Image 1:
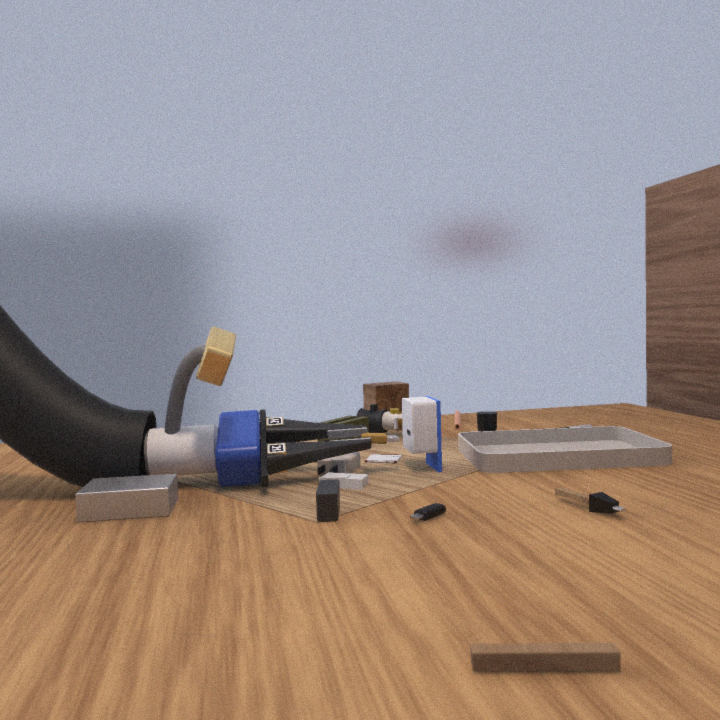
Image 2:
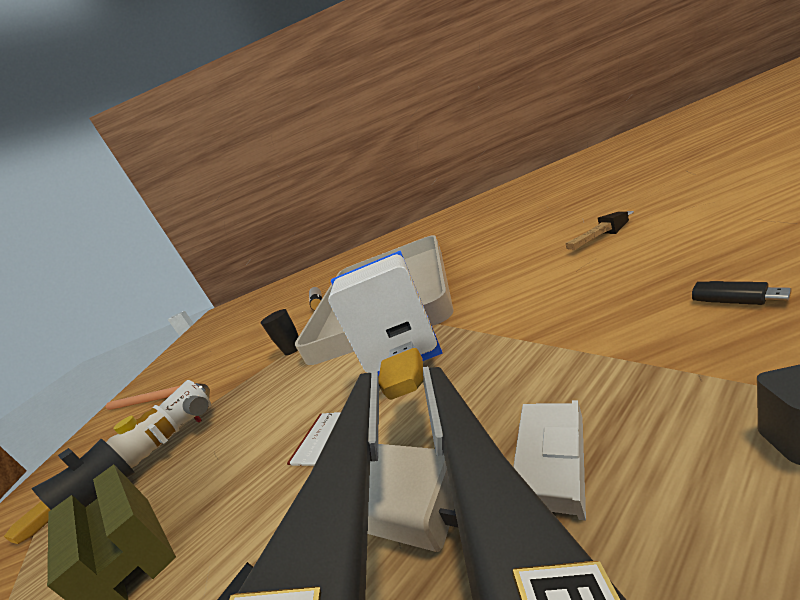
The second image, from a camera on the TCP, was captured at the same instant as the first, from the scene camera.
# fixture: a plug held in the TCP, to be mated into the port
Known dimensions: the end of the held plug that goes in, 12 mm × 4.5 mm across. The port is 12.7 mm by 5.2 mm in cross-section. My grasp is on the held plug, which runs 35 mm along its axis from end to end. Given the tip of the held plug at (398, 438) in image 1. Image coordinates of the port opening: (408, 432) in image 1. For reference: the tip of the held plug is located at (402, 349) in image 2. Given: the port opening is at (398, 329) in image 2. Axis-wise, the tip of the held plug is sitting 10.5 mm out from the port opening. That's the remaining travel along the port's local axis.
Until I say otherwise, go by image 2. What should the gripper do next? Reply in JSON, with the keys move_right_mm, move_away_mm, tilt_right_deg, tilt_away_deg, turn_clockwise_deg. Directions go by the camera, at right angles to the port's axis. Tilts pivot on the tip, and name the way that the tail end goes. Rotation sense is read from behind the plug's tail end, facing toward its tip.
{"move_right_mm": -0.3, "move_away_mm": -5.7, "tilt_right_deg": 5, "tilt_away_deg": 3, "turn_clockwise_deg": 2}

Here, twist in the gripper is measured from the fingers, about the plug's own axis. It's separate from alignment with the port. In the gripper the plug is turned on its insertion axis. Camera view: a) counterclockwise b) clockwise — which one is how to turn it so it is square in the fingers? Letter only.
b

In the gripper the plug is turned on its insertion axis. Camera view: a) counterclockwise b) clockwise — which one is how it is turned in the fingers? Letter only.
a
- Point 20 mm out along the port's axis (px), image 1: (388, 433)
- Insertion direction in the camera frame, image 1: [0.98, -0.04, 0.17]
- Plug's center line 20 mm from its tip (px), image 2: (401, 369)
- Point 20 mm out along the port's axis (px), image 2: (401, 348)
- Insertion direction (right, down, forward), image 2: [-0.07, -0.36, 0.93]
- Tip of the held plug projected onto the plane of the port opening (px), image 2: (400, 339)
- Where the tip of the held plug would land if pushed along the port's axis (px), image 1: (408, 438)
